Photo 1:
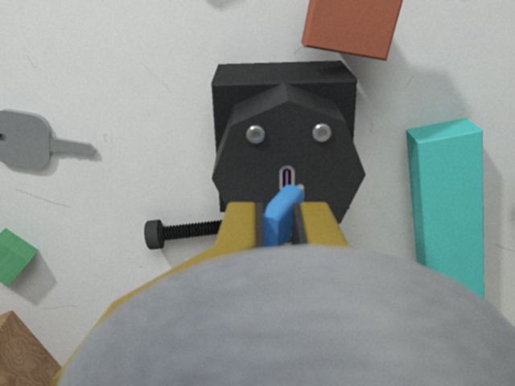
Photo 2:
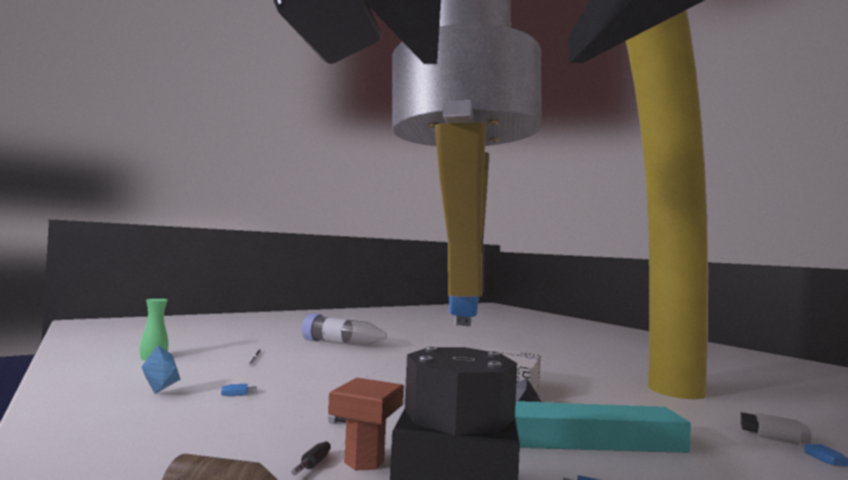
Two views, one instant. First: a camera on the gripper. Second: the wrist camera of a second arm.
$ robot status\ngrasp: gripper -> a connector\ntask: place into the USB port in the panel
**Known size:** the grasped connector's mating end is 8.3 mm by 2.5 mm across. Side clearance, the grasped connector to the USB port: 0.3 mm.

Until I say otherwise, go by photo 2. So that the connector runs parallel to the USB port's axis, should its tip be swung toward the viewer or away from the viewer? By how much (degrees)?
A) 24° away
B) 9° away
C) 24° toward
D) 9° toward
C

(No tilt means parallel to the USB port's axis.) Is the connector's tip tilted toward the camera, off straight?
No.

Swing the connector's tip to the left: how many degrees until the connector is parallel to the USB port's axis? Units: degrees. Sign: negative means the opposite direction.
0

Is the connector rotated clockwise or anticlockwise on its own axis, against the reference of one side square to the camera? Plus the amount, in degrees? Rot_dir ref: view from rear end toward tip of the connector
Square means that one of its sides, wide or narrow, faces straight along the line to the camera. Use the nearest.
Can't tell exactly from this view: somewhere between 9° clockwise and 19° anticlockwise. A closer look or another angle would help.

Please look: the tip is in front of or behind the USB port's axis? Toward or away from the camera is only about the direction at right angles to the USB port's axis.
Behind
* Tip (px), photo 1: (300,195)
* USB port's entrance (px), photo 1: (286,180)
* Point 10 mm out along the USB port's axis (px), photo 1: (288,191)
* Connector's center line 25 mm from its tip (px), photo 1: (270,232)
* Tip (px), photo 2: (462,324)
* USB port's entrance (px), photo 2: (463,358)
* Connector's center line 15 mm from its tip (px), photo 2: (463,298)
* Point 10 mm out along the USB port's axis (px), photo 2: (464,338)
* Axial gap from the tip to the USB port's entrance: 16.1 mm
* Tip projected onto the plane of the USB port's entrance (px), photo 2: (461,357)
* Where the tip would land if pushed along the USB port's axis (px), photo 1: (296,176)
